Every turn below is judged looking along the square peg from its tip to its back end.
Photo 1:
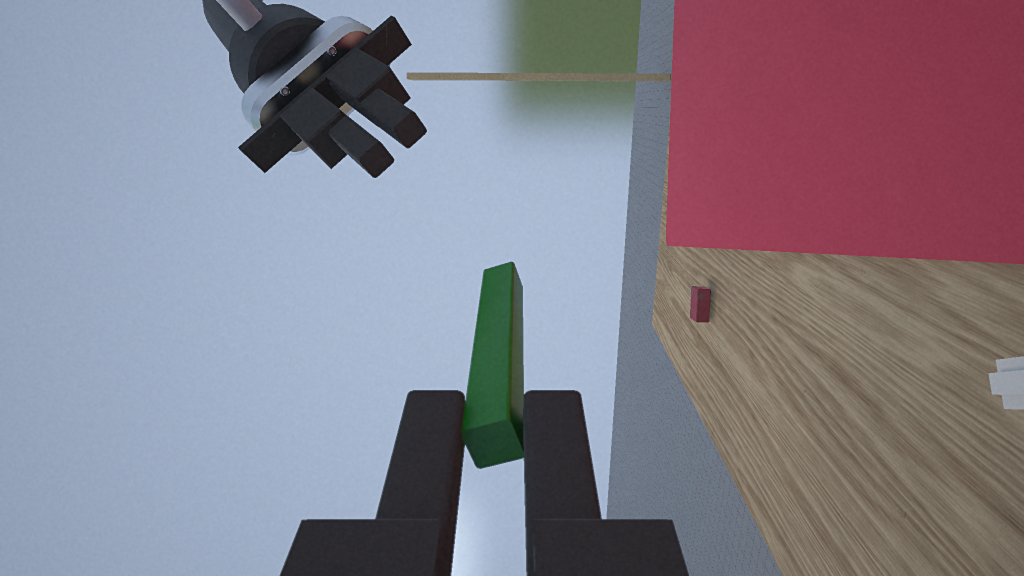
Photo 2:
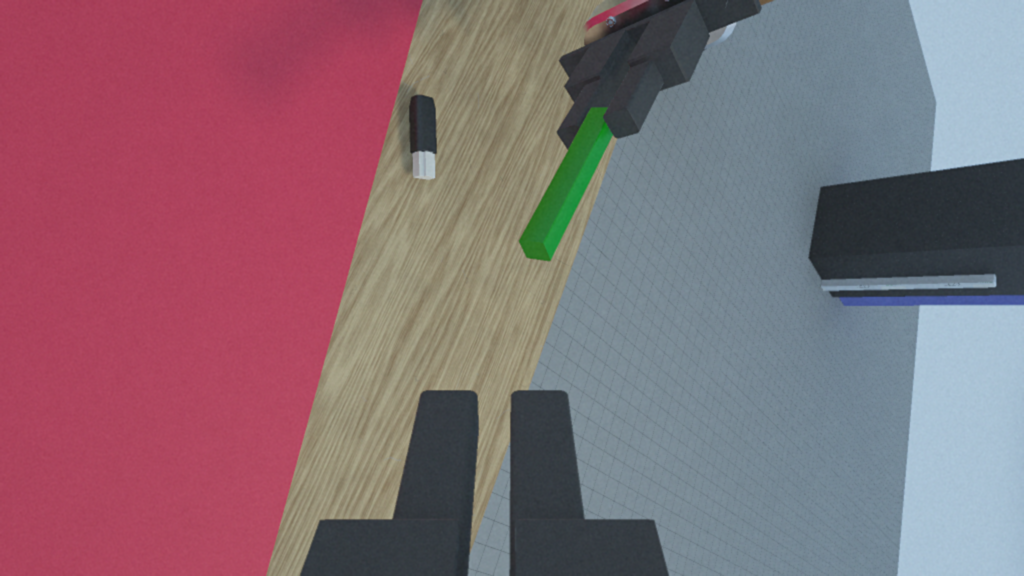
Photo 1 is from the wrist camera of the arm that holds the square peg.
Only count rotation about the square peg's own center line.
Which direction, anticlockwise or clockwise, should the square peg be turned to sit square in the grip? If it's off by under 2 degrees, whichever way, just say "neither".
Anticlockwise
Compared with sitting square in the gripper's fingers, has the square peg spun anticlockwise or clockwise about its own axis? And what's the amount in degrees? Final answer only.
18 degrees clockwise
